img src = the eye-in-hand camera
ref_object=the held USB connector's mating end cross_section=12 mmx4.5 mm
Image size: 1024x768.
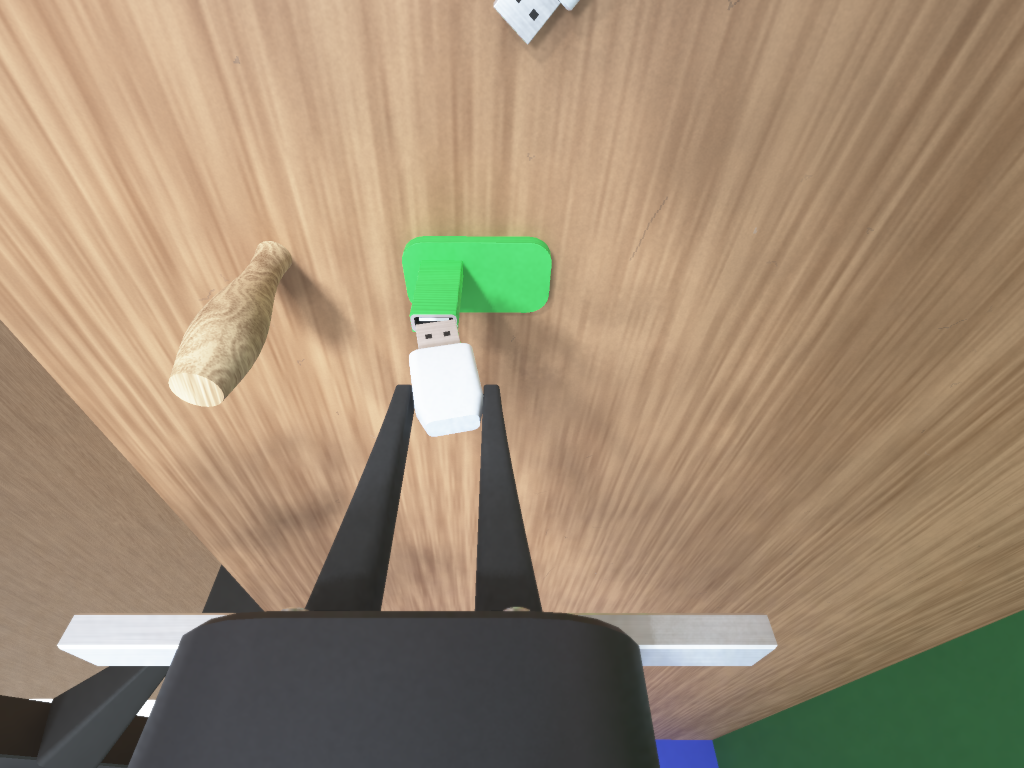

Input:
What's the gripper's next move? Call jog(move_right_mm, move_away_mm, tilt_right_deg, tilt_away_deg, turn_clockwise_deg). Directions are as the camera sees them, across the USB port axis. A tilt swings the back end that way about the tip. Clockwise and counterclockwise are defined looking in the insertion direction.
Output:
jog(-0.8, 7.3, -13, -2, 0)
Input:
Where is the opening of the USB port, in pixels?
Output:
[434, 323]
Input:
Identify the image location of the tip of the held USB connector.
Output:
[436, 326]
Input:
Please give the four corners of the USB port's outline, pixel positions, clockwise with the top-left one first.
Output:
[413, 317], [452, 317], [454, 329], [415, 329]
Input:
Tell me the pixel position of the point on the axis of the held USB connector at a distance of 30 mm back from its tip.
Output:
[450, 406]
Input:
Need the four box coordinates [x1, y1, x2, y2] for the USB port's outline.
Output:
[413, 317, 454, 329]
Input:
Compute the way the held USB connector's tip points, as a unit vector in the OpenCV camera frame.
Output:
[-0.21, -0.77, 0.61]
